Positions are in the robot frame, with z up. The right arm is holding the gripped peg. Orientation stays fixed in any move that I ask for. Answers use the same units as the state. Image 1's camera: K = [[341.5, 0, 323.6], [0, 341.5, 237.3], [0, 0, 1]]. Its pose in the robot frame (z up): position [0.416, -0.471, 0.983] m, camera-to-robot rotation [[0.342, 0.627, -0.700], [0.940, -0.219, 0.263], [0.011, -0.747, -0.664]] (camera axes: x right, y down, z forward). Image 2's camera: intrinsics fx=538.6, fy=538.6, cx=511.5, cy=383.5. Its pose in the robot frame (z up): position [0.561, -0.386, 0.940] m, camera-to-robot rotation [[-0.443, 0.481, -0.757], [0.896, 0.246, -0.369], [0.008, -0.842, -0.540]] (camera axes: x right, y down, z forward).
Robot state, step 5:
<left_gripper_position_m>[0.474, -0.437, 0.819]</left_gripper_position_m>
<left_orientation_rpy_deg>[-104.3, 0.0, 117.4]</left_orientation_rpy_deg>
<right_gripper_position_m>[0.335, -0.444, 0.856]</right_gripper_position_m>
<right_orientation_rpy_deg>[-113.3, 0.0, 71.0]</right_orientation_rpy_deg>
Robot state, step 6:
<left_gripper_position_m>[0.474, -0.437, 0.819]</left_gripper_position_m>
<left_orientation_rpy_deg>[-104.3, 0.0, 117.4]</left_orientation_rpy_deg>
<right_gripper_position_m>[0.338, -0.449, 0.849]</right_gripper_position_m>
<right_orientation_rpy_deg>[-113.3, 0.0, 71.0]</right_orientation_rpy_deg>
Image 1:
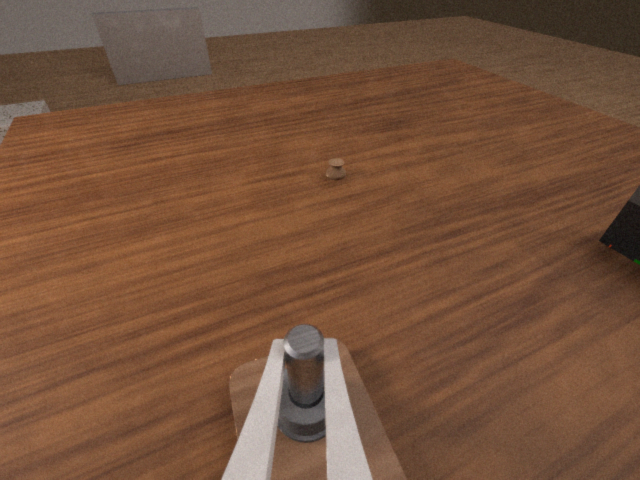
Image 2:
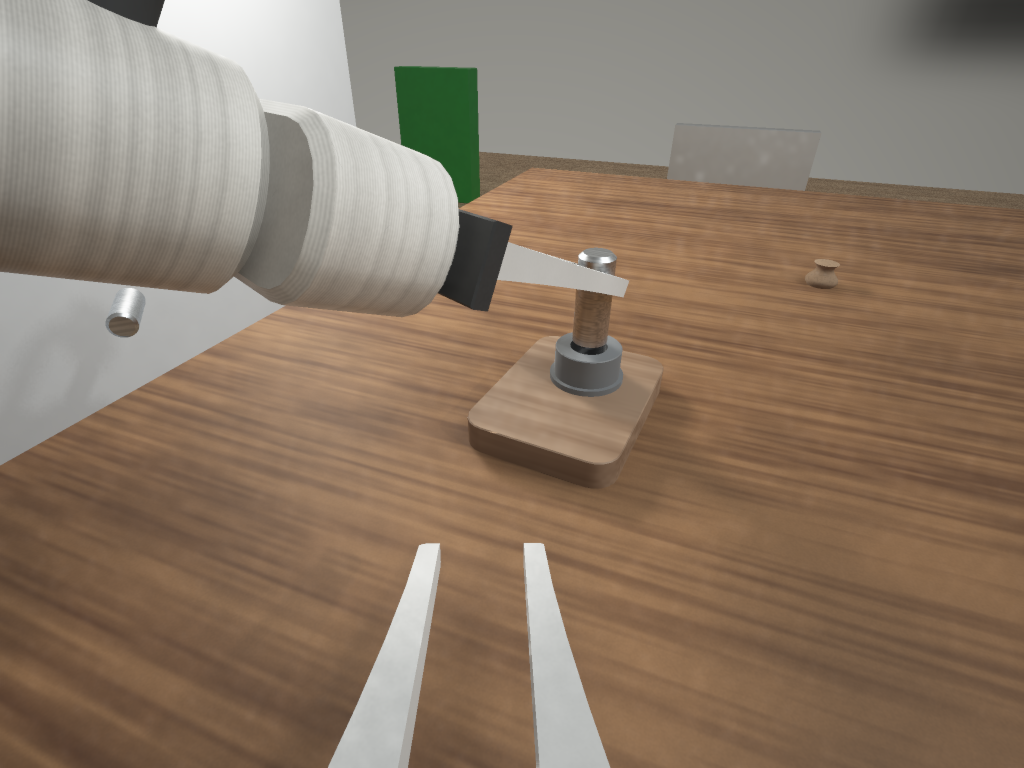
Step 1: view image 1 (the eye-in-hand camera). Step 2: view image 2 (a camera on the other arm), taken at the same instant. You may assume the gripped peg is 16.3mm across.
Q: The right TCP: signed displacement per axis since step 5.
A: [0.003, -0.005, -0.007]
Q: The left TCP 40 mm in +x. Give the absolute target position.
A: [0.514, -0.437, 0.819]
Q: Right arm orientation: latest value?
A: [-113.3, 0.0, 71.0]
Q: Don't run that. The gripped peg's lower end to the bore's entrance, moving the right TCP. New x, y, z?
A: [0.338, -0.449, 0.847]
